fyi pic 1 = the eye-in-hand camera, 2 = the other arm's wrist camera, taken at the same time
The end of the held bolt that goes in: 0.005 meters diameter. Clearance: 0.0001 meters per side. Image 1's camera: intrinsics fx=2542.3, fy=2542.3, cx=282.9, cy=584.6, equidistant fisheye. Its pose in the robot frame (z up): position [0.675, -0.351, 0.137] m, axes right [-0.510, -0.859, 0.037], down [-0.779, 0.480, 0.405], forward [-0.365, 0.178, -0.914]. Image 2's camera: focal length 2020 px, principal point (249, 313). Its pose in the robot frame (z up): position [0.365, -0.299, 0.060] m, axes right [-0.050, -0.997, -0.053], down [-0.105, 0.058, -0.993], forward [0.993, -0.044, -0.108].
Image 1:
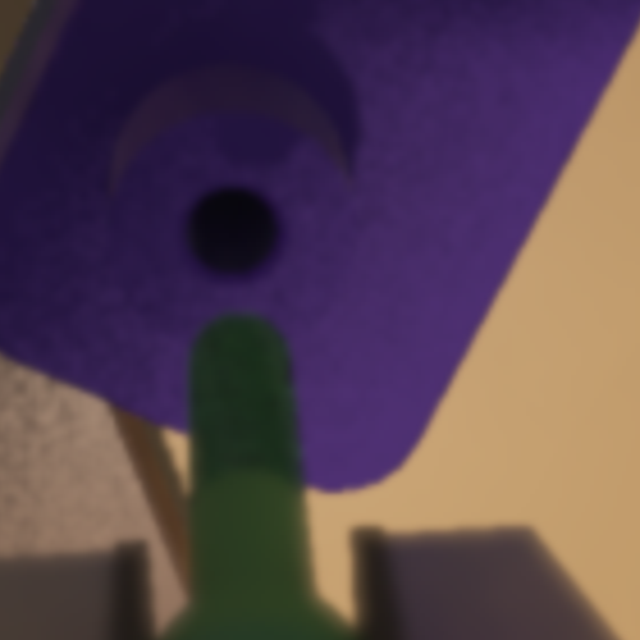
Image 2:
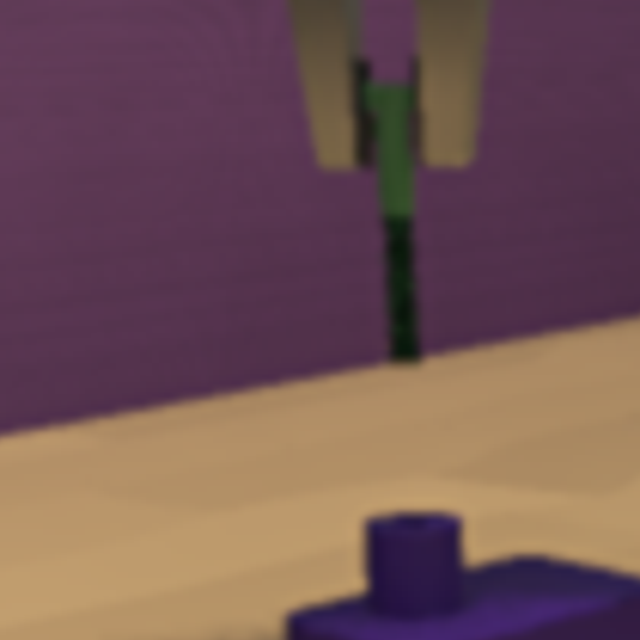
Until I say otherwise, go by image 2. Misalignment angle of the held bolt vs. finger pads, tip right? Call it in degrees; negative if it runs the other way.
0
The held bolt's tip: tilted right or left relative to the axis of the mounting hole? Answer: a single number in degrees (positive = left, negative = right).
0
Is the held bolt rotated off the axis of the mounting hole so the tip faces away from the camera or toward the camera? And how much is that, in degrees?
0°
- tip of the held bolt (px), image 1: (239, 358)
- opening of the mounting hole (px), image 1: (232, 233)
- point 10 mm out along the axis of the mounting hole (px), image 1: (235, 286)
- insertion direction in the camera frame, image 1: [-0.04, -0.40, 0.91]
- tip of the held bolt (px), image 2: (405, 365)
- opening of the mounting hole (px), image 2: (412, 521)
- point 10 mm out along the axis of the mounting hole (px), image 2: (409, 449)
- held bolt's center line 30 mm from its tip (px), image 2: (394, 145)
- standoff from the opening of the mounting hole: 21.7 mm
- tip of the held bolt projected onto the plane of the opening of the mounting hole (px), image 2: (412, 521)
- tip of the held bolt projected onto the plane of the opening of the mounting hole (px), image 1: (231, 233)
